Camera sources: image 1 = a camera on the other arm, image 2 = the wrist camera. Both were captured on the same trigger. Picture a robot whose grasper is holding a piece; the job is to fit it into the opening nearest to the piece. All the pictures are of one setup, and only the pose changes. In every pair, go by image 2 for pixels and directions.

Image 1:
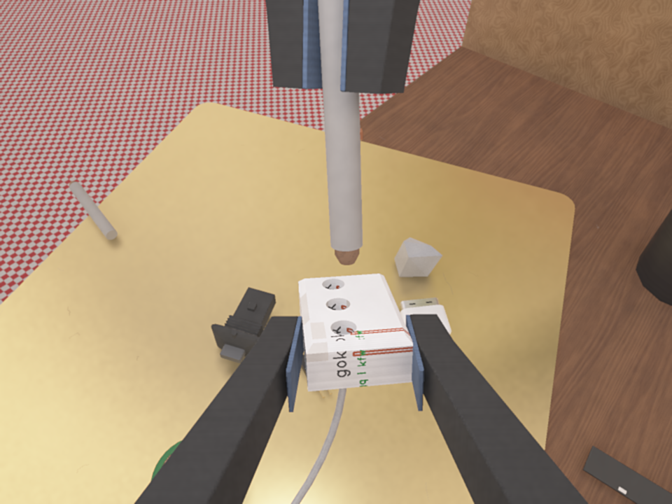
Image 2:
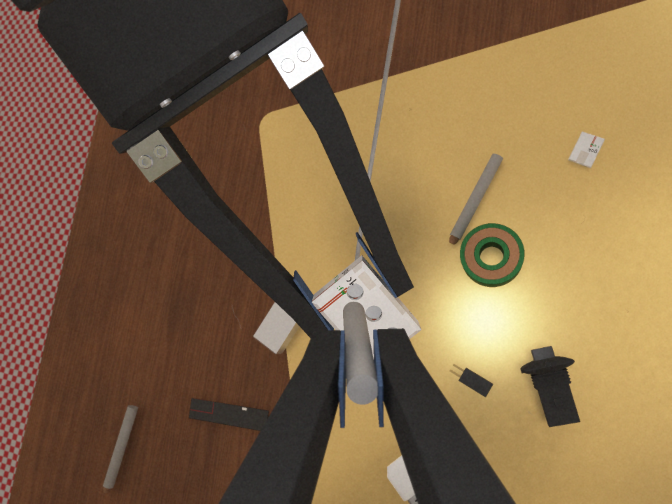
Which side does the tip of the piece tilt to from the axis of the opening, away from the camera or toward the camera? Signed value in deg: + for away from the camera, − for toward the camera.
0
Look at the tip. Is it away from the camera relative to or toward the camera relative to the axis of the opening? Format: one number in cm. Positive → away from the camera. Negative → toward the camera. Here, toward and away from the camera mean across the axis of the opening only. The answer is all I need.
0.10
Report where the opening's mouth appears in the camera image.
[355, 292]
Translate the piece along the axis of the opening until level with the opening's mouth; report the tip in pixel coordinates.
[353, 294]
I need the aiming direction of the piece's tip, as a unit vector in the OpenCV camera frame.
[0.00, -0.19, 0.98]

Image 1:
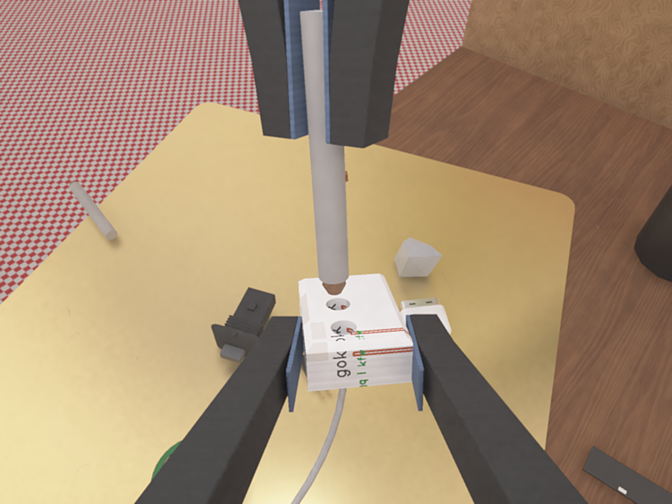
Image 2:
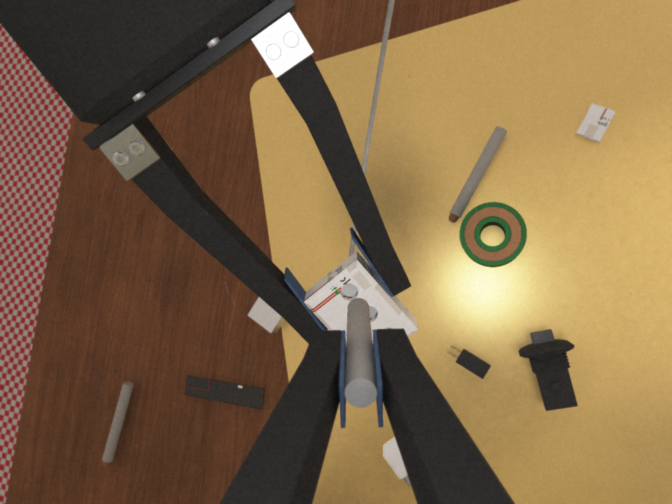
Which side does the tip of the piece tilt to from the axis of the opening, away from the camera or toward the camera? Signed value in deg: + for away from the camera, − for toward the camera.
3
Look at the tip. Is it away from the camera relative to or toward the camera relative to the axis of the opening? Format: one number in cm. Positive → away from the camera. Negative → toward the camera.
0.13
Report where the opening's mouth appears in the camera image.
[349, 292]
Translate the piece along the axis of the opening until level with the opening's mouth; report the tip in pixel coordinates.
[357, 294]
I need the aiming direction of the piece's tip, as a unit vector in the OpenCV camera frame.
[0.03, -0.23, 0.97]

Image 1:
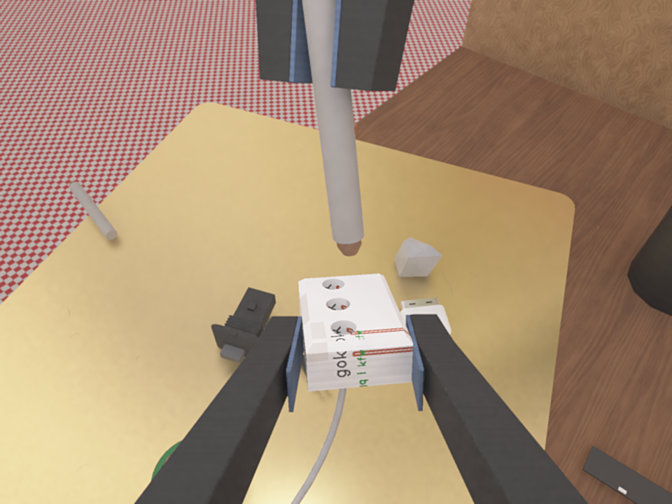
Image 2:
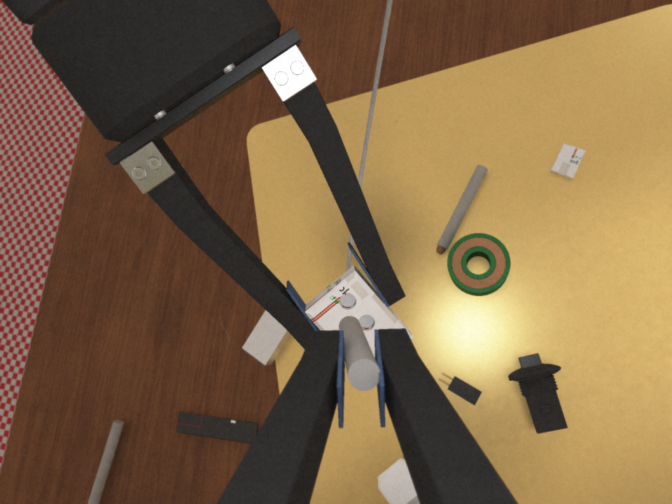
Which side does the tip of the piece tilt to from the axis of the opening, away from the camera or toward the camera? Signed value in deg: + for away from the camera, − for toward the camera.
7
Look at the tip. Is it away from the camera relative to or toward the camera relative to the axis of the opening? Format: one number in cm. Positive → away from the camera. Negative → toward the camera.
0.36
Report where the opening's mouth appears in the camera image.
[347, 301]
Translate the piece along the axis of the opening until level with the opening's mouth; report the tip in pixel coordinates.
[347, 308]
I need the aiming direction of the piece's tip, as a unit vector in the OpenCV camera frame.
[-0.03, -0.04, 1.00]

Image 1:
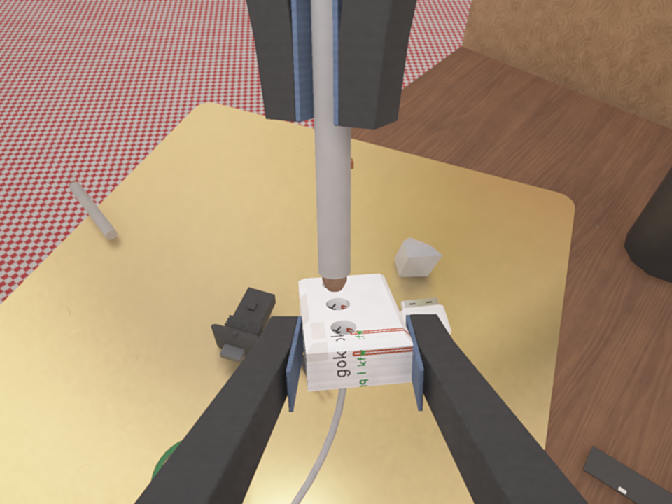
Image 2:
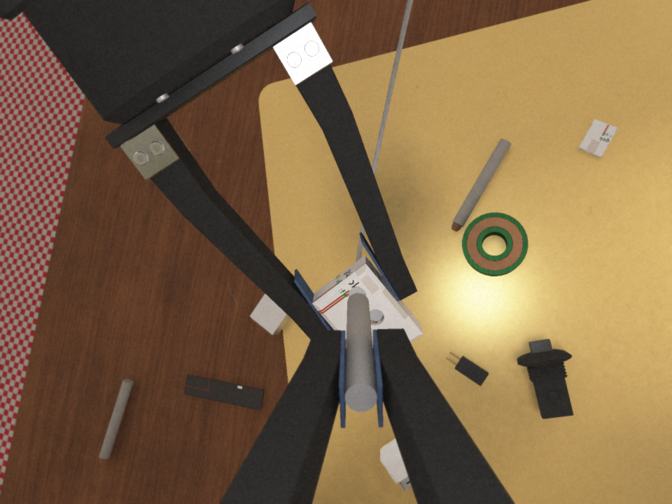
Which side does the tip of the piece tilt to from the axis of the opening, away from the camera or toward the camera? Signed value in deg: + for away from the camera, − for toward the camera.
0
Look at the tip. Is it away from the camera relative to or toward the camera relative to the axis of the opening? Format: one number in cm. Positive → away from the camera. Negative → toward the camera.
-0.45
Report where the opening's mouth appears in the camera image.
[357, 295]
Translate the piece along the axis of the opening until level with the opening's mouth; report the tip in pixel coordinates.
[357, 286]
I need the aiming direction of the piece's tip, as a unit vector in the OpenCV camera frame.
[0.03, -0.28, 0.96]

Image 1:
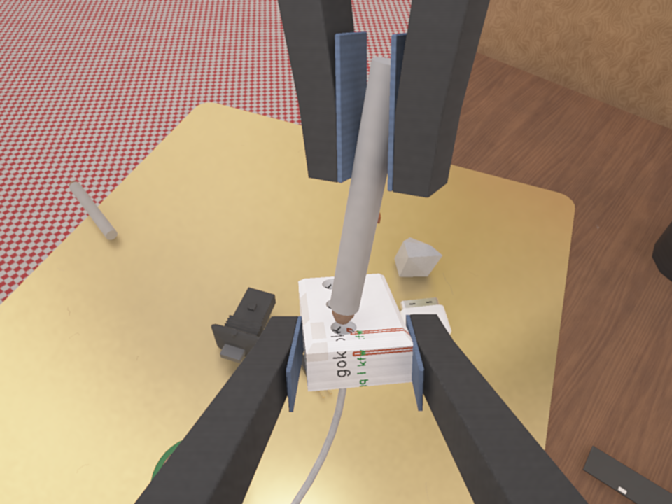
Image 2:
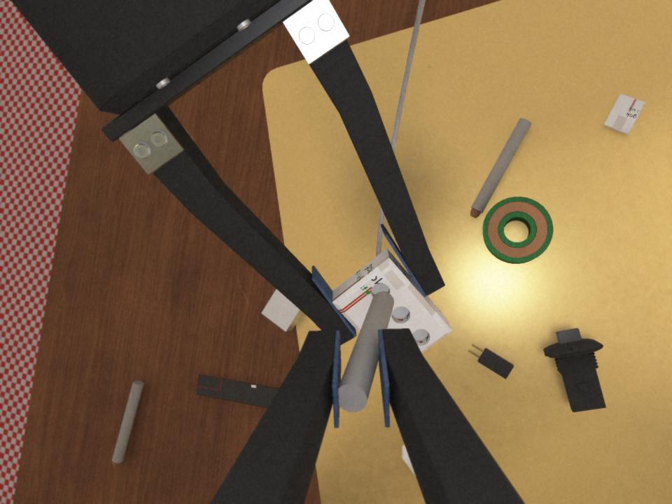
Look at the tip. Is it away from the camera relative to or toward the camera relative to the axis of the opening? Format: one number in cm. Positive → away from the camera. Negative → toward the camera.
0.21
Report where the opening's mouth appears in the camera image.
[380, 291]
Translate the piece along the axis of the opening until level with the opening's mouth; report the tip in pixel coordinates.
[384, 295]
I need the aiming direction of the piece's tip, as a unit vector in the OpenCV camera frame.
[0.21, -0.29, 0.93]

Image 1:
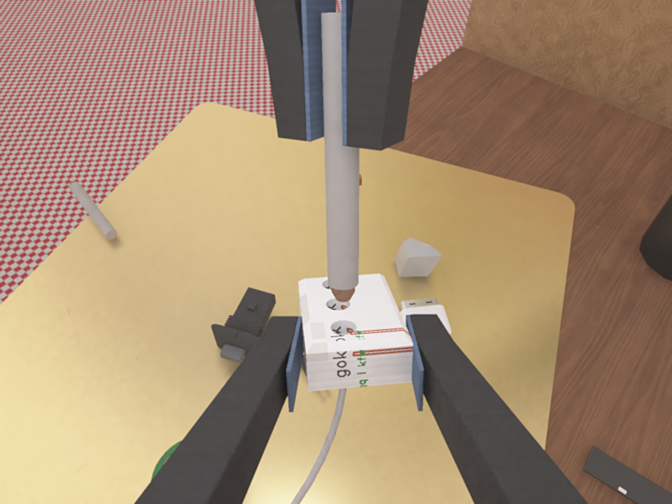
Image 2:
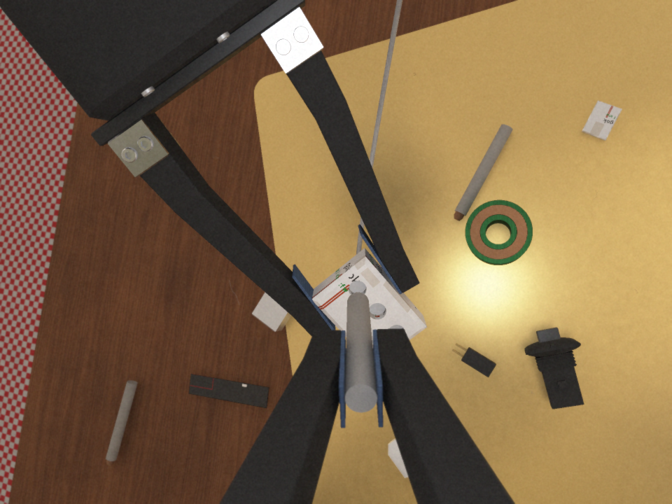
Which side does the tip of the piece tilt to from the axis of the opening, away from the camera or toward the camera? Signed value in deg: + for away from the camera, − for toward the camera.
0
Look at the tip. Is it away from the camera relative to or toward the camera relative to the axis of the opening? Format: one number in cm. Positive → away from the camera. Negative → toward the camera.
0.00
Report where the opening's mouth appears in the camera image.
[357, 289]
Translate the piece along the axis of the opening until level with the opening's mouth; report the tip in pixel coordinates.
[357, 289]
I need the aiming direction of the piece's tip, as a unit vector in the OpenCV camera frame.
[0.03, -0.28, 0.96]
